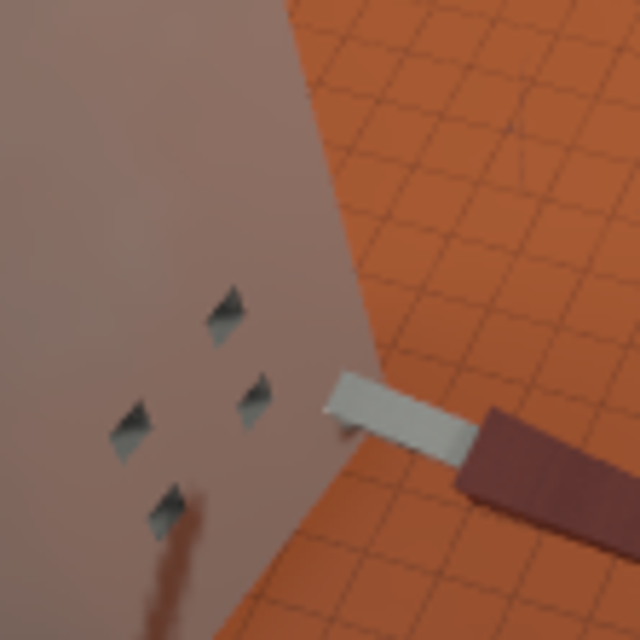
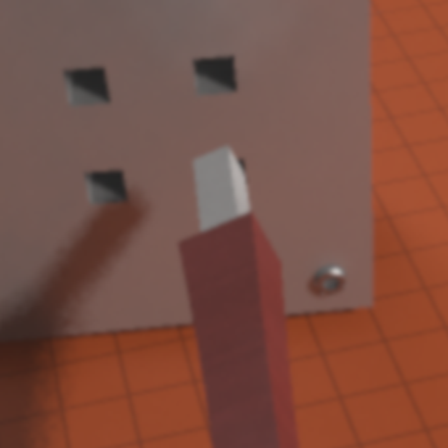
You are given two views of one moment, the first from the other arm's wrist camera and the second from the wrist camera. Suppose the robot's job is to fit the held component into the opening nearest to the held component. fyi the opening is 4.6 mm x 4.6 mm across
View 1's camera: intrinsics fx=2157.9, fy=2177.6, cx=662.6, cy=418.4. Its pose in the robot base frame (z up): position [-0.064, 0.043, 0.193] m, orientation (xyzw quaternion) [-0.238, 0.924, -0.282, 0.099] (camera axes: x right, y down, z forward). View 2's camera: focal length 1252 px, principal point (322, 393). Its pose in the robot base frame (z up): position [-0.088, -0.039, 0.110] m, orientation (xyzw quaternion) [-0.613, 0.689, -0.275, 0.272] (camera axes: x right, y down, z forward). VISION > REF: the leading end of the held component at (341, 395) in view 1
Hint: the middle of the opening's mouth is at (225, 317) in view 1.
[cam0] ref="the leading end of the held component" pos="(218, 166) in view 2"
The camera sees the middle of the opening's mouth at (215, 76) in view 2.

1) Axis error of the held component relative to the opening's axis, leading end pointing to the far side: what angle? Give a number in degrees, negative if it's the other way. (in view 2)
0
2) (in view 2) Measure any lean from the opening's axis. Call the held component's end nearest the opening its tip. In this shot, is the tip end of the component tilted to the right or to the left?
It's tilted to the left.
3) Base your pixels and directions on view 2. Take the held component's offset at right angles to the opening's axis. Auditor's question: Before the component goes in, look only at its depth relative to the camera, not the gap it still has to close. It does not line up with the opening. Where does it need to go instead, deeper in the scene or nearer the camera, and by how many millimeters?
Nearer the camera, 3 mm
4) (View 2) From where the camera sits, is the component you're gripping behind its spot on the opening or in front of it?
Behind
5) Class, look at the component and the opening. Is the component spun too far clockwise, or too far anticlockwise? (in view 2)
anticlockwise
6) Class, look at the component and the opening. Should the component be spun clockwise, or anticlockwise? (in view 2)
clockwise
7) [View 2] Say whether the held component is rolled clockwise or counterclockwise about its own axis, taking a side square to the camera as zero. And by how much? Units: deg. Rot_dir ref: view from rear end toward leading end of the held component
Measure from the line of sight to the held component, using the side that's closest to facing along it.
Counterclockwise, 19°
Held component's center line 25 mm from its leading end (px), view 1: (581, 498)
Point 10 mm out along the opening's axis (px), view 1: (315, 359)
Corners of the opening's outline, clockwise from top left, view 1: (235, 284), (245, 315), (216, 350), (205, 320)
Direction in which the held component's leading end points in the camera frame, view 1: [-0.88, -0.36, 0.30]
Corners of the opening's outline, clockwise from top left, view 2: (192, 59), (233, 55), (237, 92), (196, 95)
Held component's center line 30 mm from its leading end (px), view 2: (244, 356)
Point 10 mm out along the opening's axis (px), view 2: (218, 125)
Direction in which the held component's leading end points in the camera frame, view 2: [-0.13, -0.69, 0.71]
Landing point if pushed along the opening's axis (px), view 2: (214, 103)
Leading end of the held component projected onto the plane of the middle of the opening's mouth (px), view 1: (231, 344)
